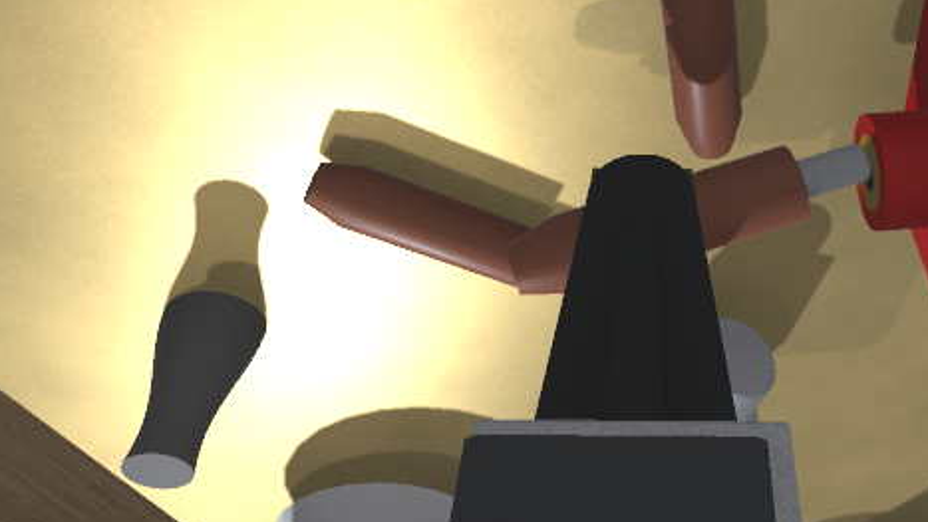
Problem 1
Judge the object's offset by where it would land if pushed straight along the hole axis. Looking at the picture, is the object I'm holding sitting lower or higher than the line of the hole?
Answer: higher
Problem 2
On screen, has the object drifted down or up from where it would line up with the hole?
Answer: Up
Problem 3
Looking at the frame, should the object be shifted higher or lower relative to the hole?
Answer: Lower
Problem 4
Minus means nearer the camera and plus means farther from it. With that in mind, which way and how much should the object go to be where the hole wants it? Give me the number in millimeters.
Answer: +7.9 mm
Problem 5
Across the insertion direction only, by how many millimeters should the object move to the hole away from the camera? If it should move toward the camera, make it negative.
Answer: +7.9 mm
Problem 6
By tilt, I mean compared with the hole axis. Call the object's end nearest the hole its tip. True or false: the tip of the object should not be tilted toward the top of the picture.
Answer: True
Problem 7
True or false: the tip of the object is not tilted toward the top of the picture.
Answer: False
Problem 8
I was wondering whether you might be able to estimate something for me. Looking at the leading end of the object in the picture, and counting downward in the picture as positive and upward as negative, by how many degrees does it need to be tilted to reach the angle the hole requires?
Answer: +12.9°
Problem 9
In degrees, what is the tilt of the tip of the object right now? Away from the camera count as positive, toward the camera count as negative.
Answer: +4.5°
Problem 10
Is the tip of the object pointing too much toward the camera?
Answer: No
